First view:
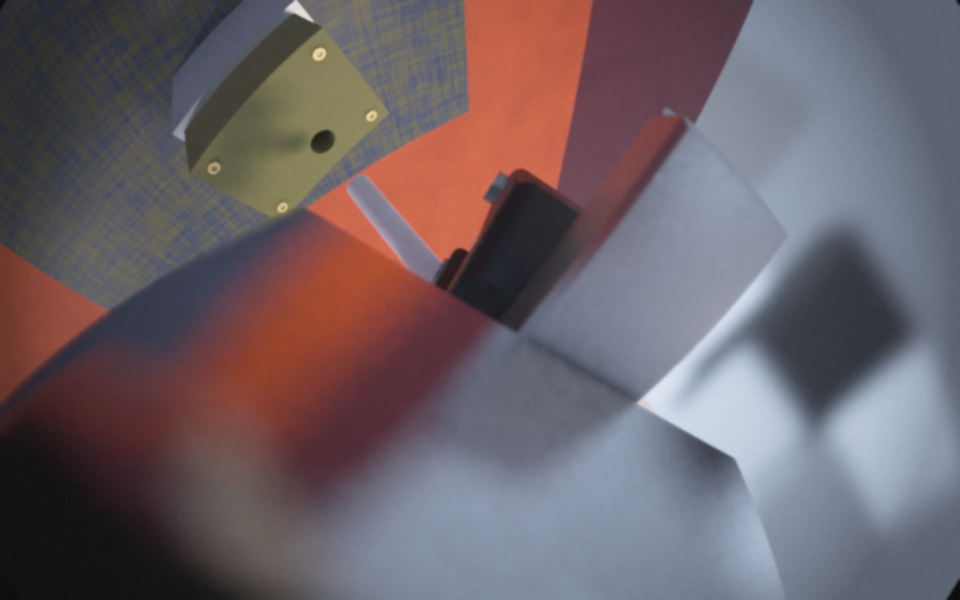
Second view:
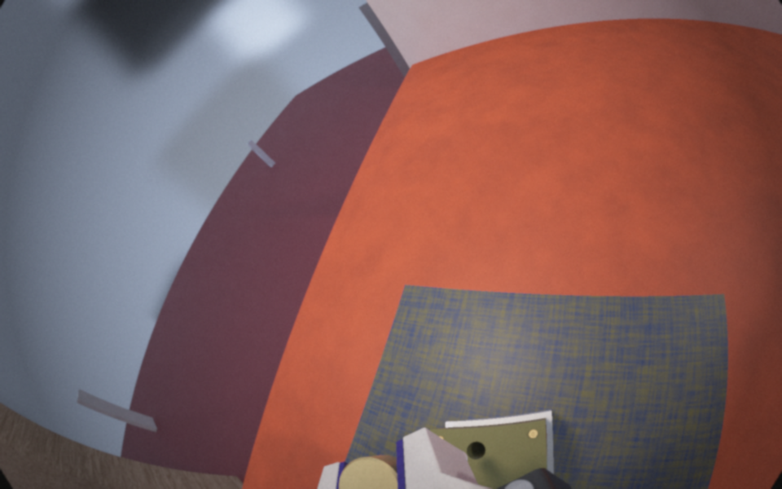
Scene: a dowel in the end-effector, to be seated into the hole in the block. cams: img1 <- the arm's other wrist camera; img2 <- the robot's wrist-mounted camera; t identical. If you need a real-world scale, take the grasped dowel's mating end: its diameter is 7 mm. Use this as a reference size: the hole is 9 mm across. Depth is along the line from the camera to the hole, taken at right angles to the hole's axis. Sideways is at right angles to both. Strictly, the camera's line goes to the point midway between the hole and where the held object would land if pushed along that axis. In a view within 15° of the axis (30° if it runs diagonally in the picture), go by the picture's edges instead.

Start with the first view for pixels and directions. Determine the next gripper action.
It's lined up and straight, so guide it straight in.
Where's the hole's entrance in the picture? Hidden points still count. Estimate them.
x=323, y=141
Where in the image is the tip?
x=358, y=185
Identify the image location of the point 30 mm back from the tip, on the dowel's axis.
x=417, y=257
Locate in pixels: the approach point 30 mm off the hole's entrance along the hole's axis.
x=363, y=191
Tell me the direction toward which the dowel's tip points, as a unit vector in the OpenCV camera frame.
[-0.64, -0.71, 0.30]
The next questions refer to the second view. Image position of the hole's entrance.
x=476, y=450
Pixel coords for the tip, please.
x=458, y=458
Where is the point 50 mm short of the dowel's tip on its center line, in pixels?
x=388, y=485
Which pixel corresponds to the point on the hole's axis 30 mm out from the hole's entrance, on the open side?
x=455, y=460
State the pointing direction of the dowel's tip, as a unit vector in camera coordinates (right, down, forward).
[0.50, 0.53, 0.68]
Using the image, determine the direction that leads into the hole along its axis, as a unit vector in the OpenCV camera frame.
[0.50, 0.53, 0.68]
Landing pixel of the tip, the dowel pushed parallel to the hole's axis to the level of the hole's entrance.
x=476, y=450
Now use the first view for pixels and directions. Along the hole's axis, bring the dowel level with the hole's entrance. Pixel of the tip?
x=323, y=142
